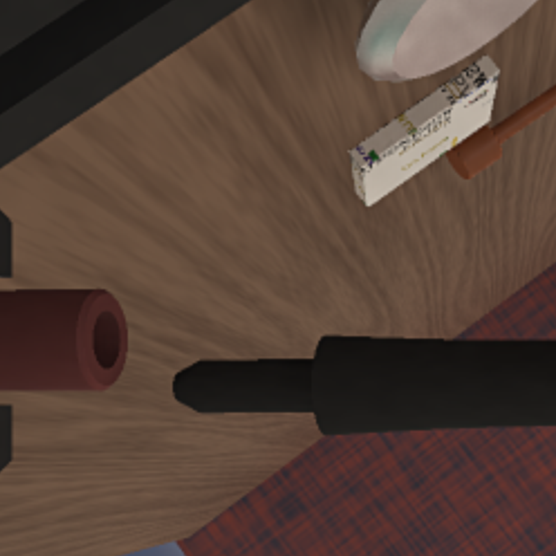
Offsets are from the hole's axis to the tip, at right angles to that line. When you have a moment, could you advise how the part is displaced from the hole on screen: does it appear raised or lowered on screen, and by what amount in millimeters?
Lowered, 3.4 mm
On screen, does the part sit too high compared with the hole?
No
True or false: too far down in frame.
True
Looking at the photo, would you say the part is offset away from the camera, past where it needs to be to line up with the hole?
No
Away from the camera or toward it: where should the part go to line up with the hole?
Away from it
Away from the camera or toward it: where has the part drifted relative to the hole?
Toward it
